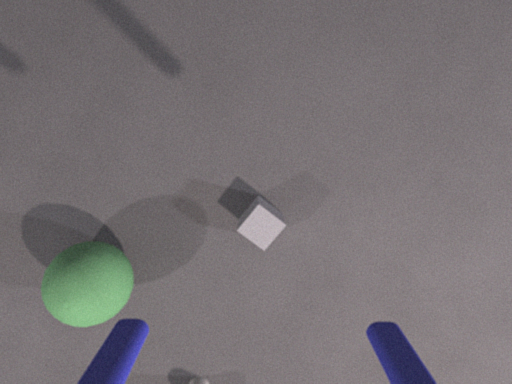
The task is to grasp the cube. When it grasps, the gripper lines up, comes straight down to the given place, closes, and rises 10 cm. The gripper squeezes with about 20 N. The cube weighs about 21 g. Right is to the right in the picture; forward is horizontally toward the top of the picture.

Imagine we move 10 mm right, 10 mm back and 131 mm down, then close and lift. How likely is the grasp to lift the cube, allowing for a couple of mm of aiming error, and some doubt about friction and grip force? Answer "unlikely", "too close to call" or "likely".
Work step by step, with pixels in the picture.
Open fingertips: [213, 233] and [323, 234]
Their height above the table: 36 mm
Way in: clear.
Between the pads: nothing. They close 7 mm short of it.
Answer: unlikely

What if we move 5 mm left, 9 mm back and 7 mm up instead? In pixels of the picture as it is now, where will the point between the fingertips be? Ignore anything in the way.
[244, 361]

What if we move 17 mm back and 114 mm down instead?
[256, 250]

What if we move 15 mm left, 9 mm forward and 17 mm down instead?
[225, 287]

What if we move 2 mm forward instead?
[257, 323]

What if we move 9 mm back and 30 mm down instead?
[257, 305]

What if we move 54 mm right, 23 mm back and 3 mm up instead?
[386, 382]

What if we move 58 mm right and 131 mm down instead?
[329, 222]

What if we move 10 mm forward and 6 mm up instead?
[258, 316]
